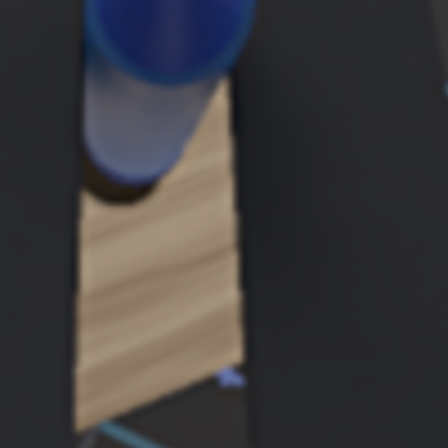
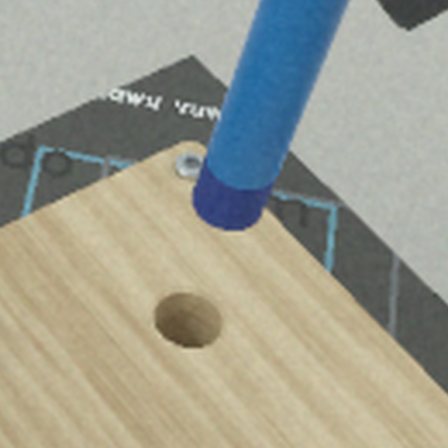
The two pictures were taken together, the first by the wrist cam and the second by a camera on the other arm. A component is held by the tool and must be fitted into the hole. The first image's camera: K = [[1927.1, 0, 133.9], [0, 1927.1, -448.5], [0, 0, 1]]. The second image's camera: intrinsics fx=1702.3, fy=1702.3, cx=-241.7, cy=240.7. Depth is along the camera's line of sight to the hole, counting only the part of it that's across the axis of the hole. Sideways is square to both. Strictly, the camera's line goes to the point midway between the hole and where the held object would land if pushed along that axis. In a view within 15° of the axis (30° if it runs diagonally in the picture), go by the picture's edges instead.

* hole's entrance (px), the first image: (120, 156)
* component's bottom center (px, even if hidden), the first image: (135, 132)
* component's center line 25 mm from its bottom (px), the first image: (142, 105)
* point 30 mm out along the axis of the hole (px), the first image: (137, 129)
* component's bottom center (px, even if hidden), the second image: (225, 206)
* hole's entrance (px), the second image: (188, 317)
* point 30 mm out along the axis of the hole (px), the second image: (229, 195)
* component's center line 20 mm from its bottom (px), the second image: (259, 117)
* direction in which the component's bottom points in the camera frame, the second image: [-0.01, 0.59, 0.81]
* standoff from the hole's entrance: 27.3 mm
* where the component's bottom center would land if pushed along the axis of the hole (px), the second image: (188, 317)
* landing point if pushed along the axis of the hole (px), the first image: (120, 156)
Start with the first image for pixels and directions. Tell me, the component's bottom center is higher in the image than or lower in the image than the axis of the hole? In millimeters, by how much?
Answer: 0.0 mm
